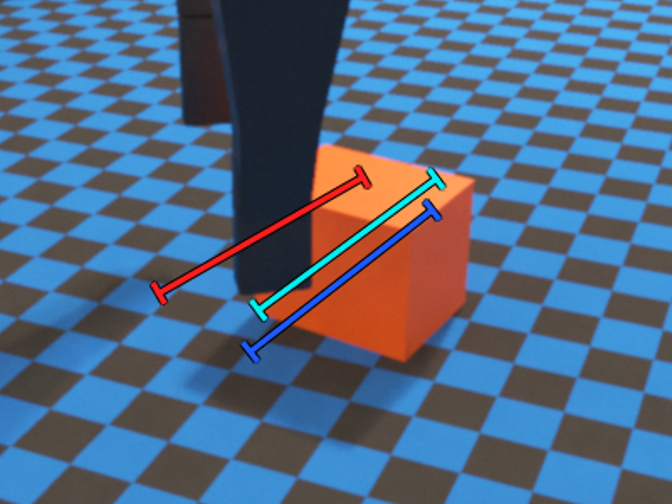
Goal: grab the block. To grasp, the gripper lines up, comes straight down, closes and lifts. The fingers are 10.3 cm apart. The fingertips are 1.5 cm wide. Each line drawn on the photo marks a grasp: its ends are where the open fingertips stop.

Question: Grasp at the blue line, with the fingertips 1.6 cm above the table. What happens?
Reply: It's held firmly, and lifts cleanly.
